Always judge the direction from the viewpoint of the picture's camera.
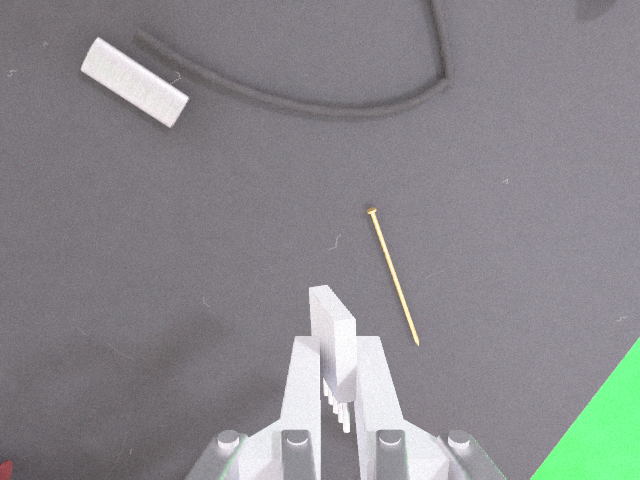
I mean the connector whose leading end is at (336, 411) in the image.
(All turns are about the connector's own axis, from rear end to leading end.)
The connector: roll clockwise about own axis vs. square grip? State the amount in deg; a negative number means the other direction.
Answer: -16
